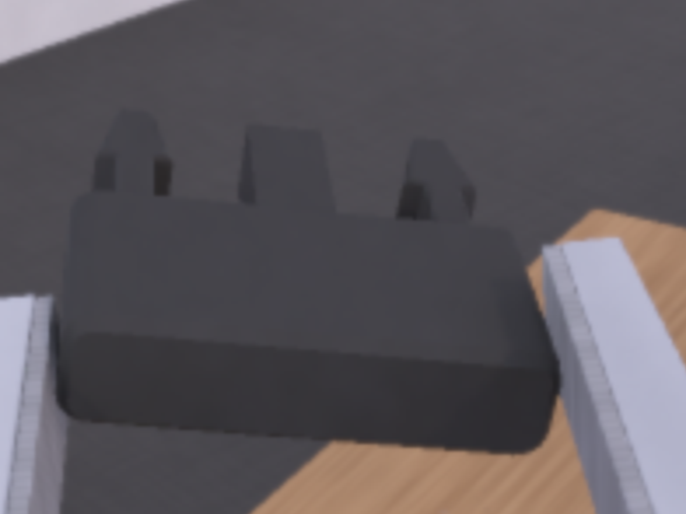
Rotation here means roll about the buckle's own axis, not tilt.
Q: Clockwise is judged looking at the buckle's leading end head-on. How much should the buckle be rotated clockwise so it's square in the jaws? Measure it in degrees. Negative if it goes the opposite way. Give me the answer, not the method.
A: 13
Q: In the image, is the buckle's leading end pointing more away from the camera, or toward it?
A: Away
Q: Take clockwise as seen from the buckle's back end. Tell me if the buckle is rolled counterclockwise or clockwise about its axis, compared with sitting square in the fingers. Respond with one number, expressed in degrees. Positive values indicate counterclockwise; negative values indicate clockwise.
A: -13
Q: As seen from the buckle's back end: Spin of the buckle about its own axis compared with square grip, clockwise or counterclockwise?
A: Clockwise
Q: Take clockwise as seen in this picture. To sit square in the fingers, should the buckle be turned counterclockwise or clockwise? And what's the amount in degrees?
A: 13 deg counterclockwise
